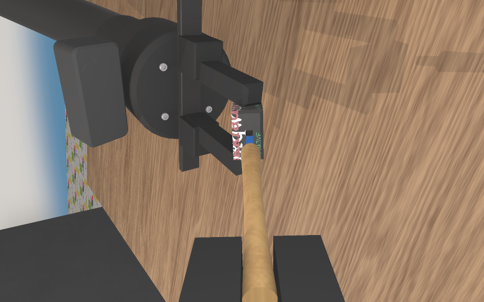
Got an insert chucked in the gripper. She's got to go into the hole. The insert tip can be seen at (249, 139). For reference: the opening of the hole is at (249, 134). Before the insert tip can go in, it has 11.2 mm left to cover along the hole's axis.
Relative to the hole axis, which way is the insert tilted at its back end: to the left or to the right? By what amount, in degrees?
1° right
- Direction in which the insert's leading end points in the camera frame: [-0.01, -0.44, 0.90]
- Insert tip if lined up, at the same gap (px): (249, 141)
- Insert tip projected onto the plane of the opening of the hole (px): (249, 132)
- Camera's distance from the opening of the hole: 16.5 cm
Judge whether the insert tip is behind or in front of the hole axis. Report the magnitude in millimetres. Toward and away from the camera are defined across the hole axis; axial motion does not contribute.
1 mm in front
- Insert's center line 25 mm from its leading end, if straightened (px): (249, 158)
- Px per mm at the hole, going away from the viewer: 2.0
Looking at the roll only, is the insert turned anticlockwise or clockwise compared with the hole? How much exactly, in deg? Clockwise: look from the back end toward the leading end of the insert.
Hard to tell from this view: somewhere between 21° clockwise and 7° anticlockwise. I'd look again from closer, or from another side.
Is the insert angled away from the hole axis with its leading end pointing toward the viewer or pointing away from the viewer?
Toward
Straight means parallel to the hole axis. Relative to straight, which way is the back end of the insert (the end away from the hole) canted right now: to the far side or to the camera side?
Far side
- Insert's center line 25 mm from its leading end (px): (251, 165)
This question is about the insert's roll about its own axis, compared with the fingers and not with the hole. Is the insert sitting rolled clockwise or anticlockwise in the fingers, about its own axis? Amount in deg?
Hard to tell from this view: probably between 9° clockwise and 19° anticlockwise. A closer look or another angle would help.
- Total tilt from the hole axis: 7°
